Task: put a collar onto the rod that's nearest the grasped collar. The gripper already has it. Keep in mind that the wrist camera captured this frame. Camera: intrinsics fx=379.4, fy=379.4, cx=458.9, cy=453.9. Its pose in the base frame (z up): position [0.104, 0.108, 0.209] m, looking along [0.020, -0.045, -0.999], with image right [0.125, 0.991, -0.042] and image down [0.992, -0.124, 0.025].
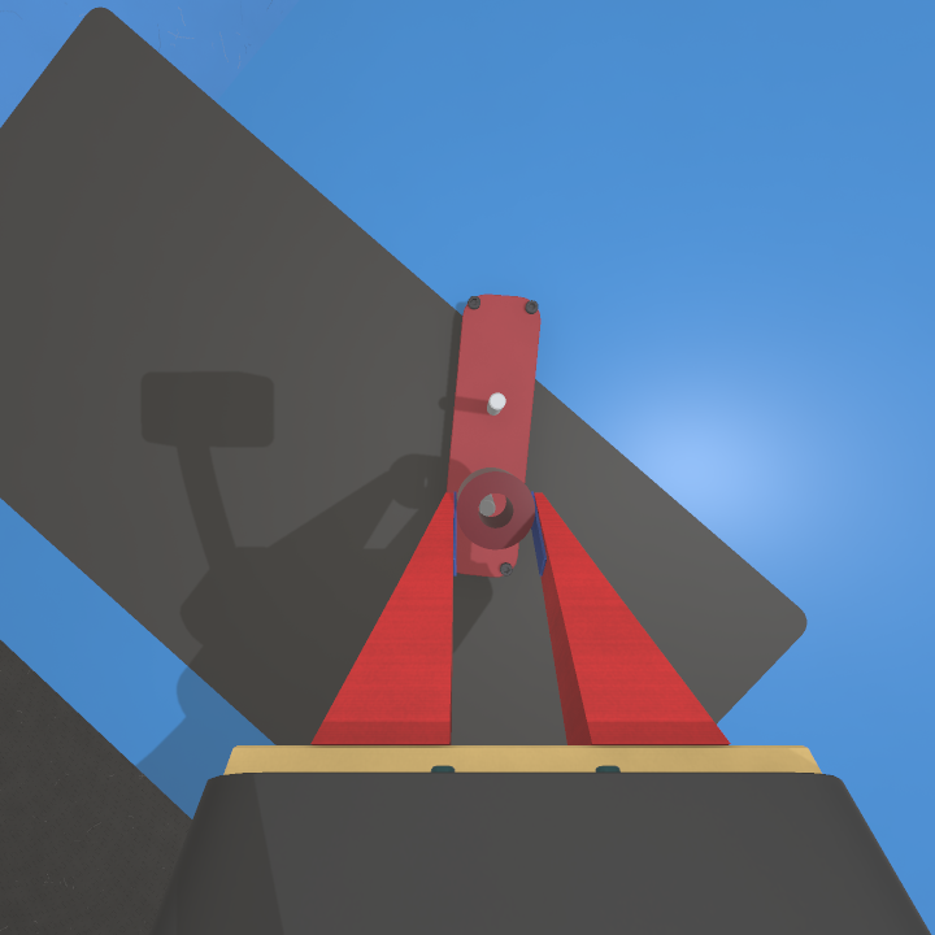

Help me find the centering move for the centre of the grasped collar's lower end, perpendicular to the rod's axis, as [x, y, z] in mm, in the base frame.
[3.0, -1.9, 0.0]
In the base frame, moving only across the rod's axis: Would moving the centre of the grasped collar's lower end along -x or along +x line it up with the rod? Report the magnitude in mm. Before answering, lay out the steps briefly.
Move right ≈ -1.5 mm, along [0.12, 0.99, 0.00]
Move down in the image ≈ 3.3 mm, along [0.99, -0.12, 0.00]
x: -1.5 × 0.12 + 3.3 × 0.99 = 3.1 mm
Final answer: 3.1 mm +x
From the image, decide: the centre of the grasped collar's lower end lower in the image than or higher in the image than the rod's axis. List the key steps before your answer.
Leading end at [490, 501], rod at [487, 508]
Gap along the axis ≈ 2.2 mm
Pushed straight on, it lands at [490, 500]
Its miss has a component of 7.4 px up in the image
Scale that way ≈ 2.28 px/mm
Offset = 7.4 / 2.28 = 3.2 mm
Final answer: higher
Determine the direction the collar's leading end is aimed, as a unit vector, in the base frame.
[-0.02, -0.04, -1.00]
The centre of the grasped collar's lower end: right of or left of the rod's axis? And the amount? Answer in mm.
1.5 mm right
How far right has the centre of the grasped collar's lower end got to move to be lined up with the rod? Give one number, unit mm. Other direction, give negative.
-1.5
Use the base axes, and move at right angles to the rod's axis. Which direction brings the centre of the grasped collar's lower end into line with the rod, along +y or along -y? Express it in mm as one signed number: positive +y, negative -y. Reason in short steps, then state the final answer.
Move right ≈ -1.5 mm, along [0.12, 0.99, 0.00]
Move down in the image ≈ 3.3 mm, along [0.99, -0.12, 0.00]
y: -1.5 × 0.99 + 3.3 × -0.12 = -1.9 mm
Final answer: -1.9
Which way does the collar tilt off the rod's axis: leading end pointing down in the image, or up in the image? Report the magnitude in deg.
1° up
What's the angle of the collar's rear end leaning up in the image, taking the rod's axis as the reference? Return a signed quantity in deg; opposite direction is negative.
-1
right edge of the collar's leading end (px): [525, 501]
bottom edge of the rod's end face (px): [487, 515]
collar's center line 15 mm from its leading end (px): [494, 507]
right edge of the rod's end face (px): [494, 508]
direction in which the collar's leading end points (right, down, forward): [0.00, -0.04, 1.00]
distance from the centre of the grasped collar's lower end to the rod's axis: 3.6 mm
